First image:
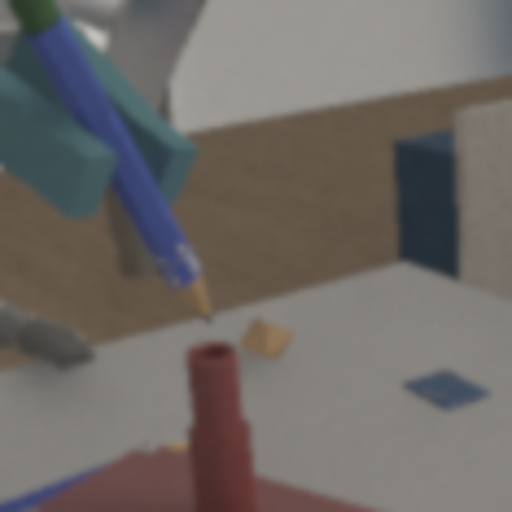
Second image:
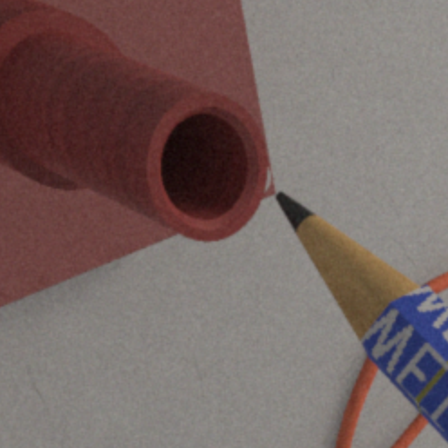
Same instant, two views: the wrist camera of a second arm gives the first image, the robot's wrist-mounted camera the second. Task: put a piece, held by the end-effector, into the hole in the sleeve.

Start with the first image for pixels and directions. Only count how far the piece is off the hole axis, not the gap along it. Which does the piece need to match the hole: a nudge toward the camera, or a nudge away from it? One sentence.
It needs a nudge away from the camera.
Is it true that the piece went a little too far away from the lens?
No
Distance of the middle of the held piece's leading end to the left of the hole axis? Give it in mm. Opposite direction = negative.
-0.8
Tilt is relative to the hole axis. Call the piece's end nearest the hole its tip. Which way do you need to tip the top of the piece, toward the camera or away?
away
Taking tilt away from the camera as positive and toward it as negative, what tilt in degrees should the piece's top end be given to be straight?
+17°
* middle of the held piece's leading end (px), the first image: (210, 323)
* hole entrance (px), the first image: (210, 351)
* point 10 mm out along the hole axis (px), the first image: (207, 318)
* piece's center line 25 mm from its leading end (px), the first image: (173, 256)
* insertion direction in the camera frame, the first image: [0.12, 0.96, 0.26]
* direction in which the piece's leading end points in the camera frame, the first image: [0.44, 0.76, 0.48]
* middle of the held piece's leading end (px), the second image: (279, 195)
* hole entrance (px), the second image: (211, 170)
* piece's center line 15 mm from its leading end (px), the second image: (378, 302)
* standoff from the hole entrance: 8.7 mm
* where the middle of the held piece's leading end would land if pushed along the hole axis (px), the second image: (221, 169)
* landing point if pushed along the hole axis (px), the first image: (213, 352)
